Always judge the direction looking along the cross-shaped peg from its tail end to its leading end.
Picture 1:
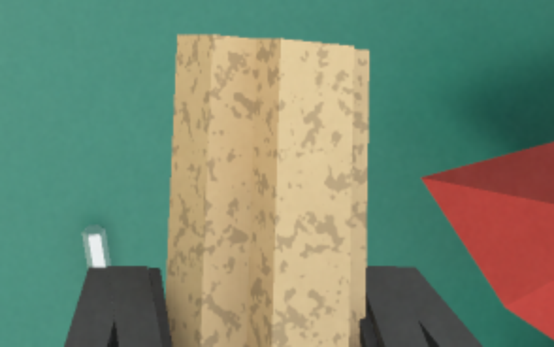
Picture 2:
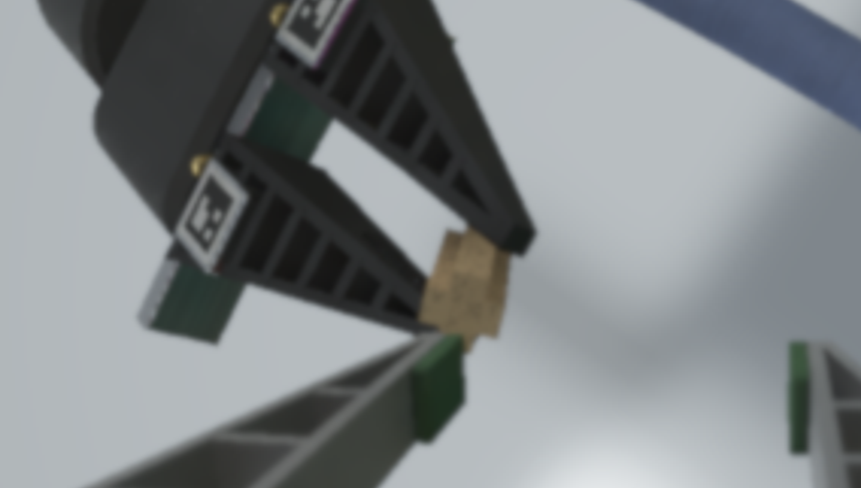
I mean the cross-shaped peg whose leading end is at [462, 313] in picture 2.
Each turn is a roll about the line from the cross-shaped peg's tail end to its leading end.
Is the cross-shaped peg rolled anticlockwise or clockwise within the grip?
clockwise
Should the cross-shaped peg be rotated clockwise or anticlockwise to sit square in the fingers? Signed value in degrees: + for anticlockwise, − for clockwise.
15.5
